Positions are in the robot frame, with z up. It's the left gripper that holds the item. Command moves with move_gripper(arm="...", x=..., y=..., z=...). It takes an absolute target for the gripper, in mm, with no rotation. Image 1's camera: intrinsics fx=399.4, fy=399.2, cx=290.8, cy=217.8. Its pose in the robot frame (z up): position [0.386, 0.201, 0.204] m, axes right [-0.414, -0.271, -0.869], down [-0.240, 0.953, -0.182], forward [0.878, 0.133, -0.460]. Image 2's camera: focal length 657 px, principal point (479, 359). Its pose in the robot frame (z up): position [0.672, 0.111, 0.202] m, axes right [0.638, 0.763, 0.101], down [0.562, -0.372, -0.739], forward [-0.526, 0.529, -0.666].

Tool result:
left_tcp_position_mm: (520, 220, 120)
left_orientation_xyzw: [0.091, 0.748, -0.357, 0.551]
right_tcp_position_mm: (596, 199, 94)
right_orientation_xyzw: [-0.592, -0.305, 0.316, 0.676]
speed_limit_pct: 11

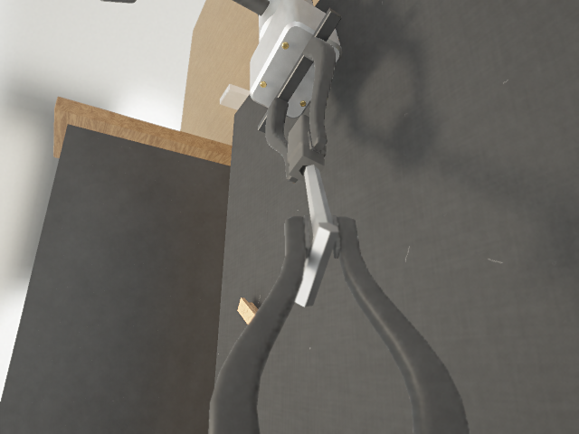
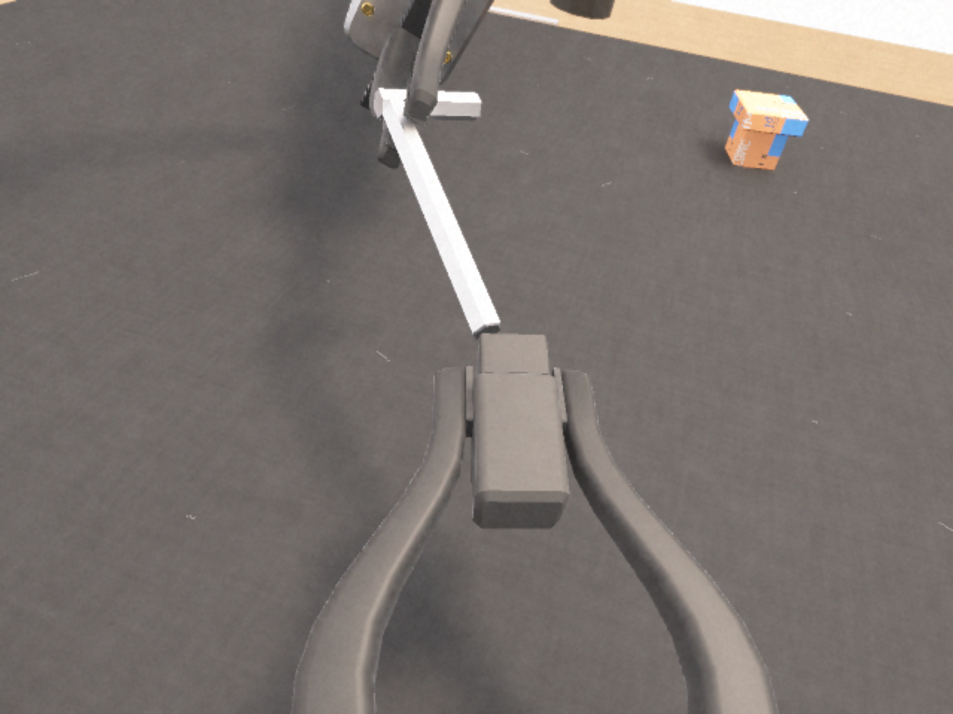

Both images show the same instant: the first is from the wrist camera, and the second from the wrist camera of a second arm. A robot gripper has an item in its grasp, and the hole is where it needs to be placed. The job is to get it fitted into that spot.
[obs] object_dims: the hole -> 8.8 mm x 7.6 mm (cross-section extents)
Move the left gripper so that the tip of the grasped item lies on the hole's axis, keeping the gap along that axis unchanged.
move_gripper(arm="left", x=523, y=224, z=120)
